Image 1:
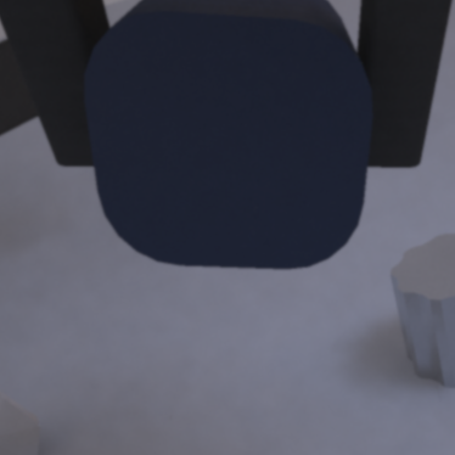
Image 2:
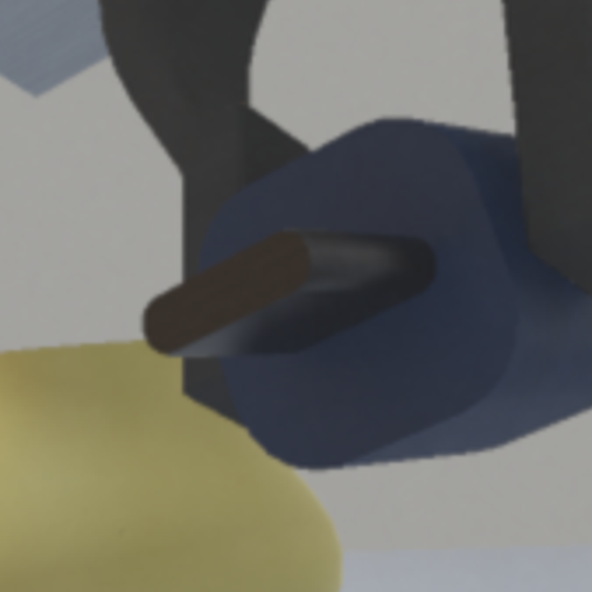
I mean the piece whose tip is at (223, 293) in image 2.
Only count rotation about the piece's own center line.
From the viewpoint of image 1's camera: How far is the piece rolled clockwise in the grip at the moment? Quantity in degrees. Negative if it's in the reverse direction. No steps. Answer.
3
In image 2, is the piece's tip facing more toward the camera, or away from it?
toward
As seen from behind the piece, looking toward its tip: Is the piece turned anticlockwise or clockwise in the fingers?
clockwise
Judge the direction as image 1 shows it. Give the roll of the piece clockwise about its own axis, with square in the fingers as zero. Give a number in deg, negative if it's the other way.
3
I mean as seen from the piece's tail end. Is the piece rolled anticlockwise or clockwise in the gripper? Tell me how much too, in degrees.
3 degrees clockwise
